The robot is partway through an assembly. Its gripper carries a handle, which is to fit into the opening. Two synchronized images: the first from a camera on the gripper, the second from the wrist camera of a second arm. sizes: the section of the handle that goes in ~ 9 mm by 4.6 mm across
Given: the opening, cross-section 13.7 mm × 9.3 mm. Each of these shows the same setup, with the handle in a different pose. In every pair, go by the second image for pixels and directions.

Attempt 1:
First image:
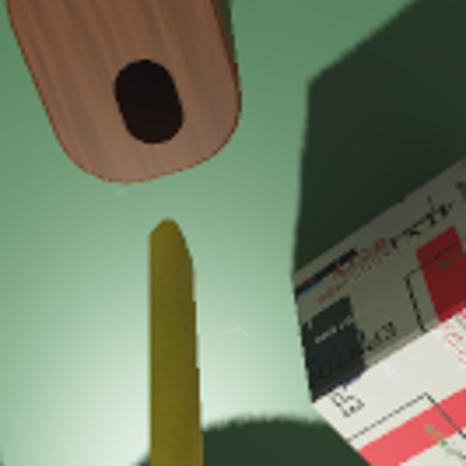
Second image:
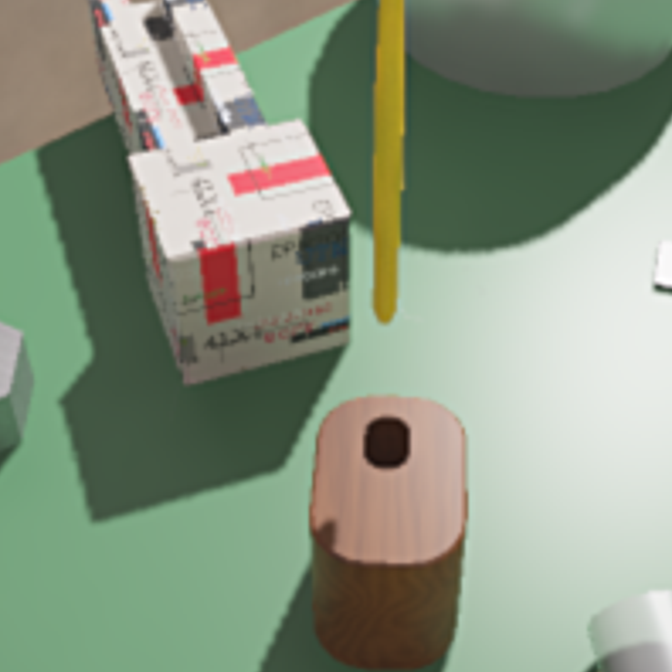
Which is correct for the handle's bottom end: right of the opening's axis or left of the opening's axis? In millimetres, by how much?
Left, 0.9 mm
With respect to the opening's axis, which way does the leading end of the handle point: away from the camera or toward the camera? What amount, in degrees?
Toward, 2 degrees
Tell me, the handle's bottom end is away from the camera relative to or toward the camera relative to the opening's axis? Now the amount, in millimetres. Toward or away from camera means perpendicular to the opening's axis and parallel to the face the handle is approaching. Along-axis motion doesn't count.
Away, 7.3 mm

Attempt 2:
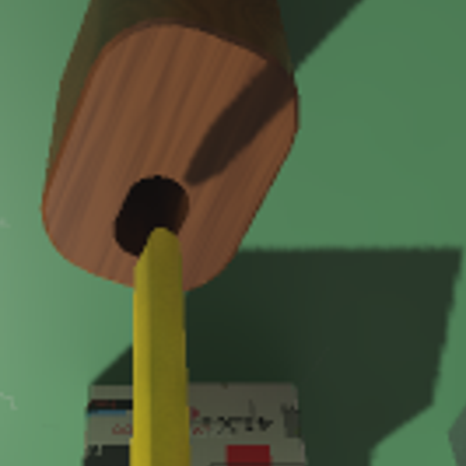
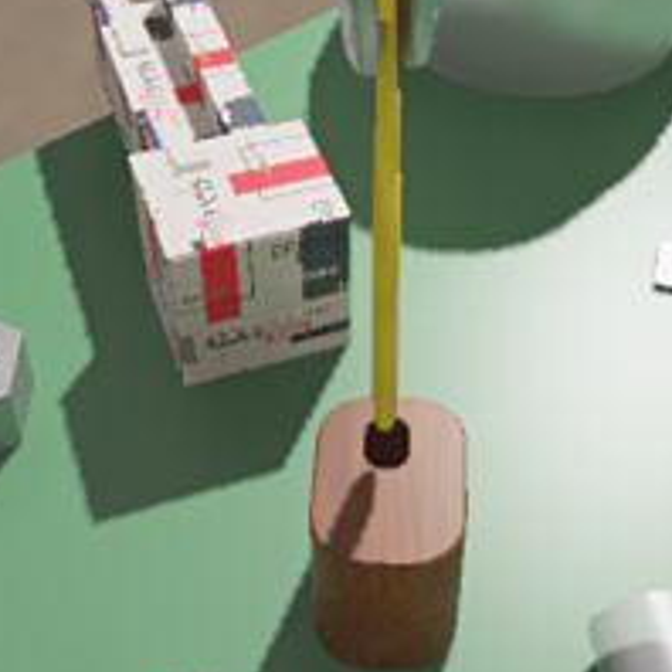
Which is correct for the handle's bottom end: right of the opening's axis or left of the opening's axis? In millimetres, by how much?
Left, 0.5 mm
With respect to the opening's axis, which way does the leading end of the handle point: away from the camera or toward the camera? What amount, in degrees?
0 degrees
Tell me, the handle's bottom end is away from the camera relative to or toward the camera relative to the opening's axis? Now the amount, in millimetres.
Toward, 1.1 mm
